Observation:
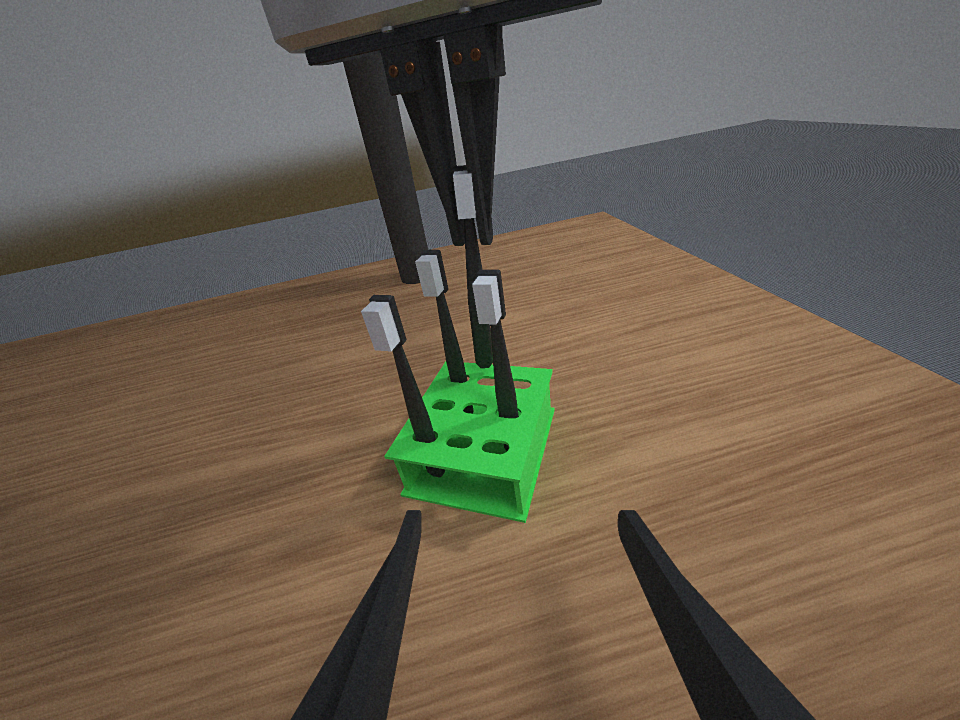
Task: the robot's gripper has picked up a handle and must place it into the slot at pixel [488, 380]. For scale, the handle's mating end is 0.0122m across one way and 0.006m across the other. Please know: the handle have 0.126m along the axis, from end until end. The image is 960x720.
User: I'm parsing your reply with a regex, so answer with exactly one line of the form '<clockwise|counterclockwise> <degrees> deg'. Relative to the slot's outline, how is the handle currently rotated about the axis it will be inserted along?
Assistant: counterclockwise 17 deg
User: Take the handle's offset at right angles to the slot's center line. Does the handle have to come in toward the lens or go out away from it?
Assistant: in
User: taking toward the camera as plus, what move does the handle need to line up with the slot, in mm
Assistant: +9.8 mm
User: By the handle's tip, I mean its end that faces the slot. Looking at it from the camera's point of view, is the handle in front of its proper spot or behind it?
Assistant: behind
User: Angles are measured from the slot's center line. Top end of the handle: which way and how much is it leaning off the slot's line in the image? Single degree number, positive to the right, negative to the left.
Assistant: 3°
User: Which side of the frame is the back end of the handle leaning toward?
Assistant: Right
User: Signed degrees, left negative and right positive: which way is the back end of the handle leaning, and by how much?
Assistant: +3°
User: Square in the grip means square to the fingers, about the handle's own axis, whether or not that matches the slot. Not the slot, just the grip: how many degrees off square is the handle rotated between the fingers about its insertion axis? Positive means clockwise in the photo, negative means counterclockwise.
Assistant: -17°
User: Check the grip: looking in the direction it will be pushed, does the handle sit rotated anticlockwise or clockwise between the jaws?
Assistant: It sits rotated anticlockwise between the jaws.
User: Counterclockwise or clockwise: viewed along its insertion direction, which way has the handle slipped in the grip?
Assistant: It has slipped counterclockwise in the grip.
